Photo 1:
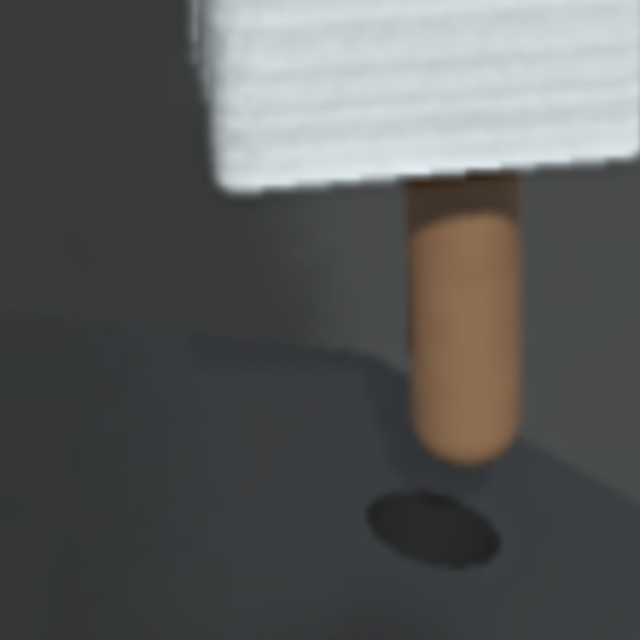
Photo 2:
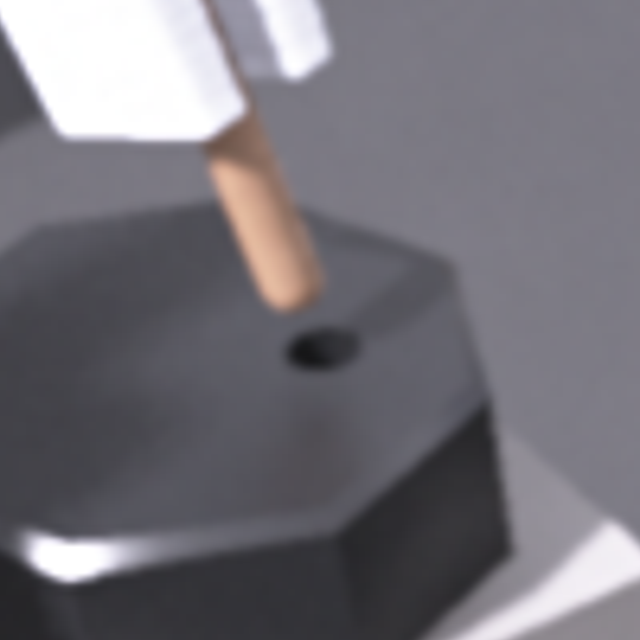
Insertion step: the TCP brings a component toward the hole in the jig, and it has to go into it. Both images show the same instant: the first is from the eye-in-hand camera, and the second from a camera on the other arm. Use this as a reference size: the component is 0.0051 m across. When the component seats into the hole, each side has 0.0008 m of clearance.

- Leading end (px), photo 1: [466, 458]
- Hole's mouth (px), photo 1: [433, 529]
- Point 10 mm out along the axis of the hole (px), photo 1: [485, 350]
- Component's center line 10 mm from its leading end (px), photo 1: [463, 270]
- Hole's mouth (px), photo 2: [323, 349]
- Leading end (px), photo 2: [303, 307]
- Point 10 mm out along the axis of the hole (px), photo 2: [302, 246]
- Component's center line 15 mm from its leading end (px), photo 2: [233, 137]
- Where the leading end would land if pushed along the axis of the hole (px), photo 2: [313, 358]
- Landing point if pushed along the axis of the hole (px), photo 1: [440, 545]

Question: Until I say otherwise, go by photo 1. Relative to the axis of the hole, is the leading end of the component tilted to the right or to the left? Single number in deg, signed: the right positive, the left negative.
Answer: 15

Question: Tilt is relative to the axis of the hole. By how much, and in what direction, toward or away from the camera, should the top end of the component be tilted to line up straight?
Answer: 5° away from the camera

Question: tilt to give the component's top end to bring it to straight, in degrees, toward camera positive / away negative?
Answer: -5°

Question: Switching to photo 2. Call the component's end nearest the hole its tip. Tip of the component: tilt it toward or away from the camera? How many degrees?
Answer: Away, 11°

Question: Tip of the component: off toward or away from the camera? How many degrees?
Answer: Toward, 11°
